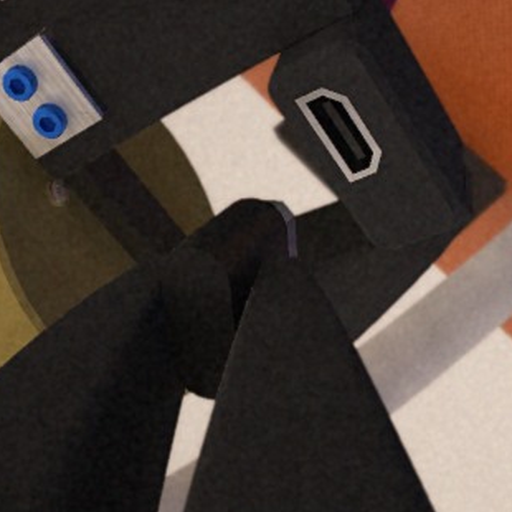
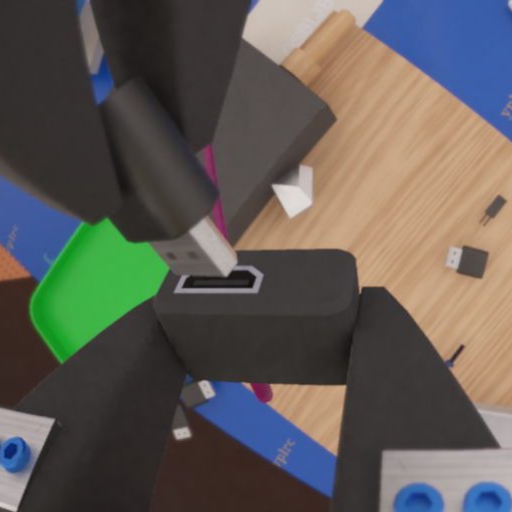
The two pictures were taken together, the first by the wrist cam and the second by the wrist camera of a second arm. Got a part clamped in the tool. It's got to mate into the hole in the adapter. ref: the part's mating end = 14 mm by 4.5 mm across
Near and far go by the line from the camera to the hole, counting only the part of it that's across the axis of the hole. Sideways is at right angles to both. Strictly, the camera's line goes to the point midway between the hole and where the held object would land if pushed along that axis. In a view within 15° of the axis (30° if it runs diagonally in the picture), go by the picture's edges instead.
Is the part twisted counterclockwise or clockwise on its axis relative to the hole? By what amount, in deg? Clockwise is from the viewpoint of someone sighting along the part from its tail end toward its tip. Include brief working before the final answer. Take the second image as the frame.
Across its tip, its midline runs from (199, 277) to (217, 254)
Matched to the hole, that would run from (203, 276) to (213, 255)
So it's rolled about 25° clockwise
=> Clockwise, 25°

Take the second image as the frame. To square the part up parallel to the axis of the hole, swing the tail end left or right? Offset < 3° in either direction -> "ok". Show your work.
Tip at (208, 265)
20 mm back along its center line: (124, 156)
If it were straight, that would be at (169, 140)
The difference has a component of 49.8 px left
At about 7.78 px/mm, that's 49.8 / 7.78 = 6.4 mm
Its tail end leans asin(6.4 / 20) = 19° that way, so its tip points right
=> Right

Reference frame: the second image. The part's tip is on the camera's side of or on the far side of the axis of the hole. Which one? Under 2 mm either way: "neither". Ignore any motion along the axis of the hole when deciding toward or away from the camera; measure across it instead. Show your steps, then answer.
The second image: tip at (208, 265), hole at (219, 279)
The first image: tip at (283, 245), hole at (343, 133)
Let g be the gap along the axis, d the offset away from the second image's camera, and s the offset to the right in the second image
s ≈ -1.0 mm
In the second image it looks 2.4 mm out along the axis: 0.79 g + 0.61 d = 2.4
In the first image it looks 17.9 mm out along the axis: 0.55 g - 0.79 d + 0.27 s = 17.9
Solving: g = 13.5 mm, d = -13.6 mm
=> Camera's side
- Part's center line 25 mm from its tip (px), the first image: (209, 317)
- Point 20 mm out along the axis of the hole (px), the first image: (325, 215)
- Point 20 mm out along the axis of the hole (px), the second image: (189, 185)
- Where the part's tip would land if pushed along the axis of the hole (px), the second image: (232, 329)
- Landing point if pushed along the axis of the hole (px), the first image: (297, 190)

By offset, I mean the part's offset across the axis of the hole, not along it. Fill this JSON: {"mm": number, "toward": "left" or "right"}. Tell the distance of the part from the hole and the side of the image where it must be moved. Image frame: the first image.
{"mm": 4.8, "toward": "right"}

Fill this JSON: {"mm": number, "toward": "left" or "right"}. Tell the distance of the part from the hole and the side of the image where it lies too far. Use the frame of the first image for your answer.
{"mm": 4.8, "toward": "left"}

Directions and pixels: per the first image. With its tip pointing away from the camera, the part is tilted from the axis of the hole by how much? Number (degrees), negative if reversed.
16
